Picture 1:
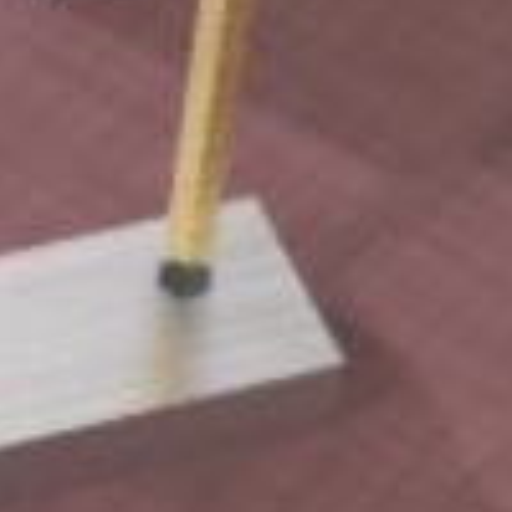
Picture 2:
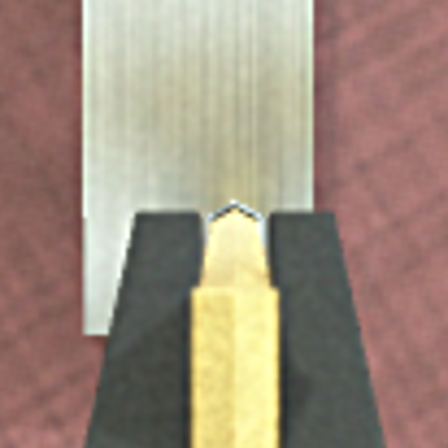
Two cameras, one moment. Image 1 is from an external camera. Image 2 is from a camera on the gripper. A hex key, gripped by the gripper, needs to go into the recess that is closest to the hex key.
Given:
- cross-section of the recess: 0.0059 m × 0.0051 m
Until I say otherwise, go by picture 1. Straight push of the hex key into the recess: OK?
Yes. It's lined up and straight, so push it straight in.
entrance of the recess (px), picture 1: [185, 275]
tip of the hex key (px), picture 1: [189, 247]
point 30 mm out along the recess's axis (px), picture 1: [219, 47]
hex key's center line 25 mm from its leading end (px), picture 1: [218, 56]
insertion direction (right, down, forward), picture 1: [0.02, 0.56, 0.83]
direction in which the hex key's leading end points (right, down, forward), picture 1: [0.02, 0.56, 0.83]
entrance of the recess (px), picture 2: [234, 233]
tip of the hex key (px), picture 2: [234, 235]
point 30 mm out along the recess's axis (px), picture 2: [234, 256]
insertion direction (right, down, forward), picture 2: [0.00, -0.04, 1.00]
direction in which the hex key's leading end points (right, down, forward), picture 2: [0.00, -0.04, 1.00]
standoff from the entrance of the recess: 3.9 mm
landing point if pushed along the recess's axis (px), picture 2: [234, 233]
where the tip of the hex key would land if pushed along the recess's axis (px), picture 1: [185, 275]
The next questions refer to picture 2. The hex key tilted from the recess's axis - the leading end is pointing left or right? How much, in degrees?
left, 0.1°
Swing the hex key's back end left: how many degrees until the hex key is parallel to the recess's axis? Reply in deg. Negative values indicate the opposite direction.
0.1
